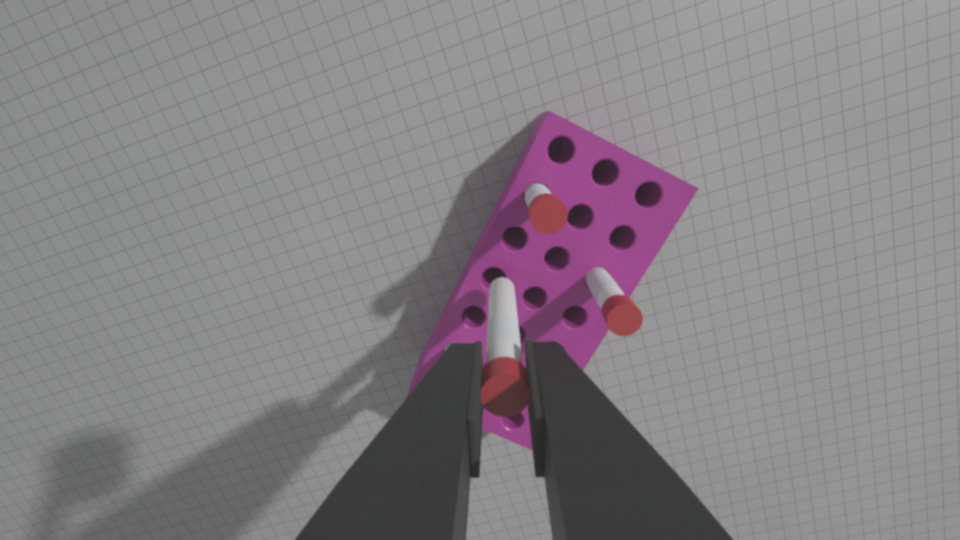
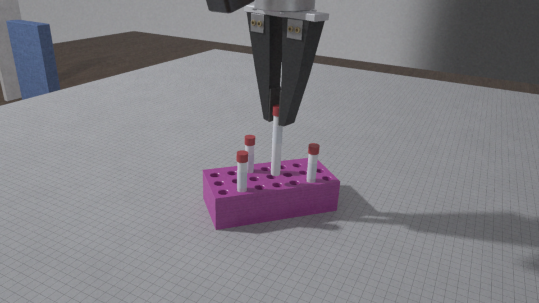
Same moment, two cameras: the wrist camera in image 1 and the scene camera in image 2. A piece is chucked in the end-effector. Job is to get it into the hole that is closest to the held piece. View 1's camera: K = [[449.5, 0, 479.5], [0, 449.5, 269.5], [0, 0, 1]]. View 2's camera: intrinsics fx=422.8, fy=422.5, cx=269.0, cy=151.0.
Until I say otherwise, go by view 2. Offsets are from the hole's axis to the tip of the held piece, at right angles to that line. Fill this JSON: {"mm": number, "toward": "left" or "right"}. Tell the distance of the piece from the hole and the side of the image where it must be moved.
{"mm": 2.7, "toward": "right"}
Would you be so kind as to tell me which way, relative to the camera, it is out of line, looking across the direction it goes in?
Away from the camera
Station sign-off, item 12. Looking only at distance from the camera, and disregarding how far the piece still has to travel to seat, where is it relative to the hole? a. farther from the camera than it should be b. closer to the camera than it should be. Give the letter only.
a
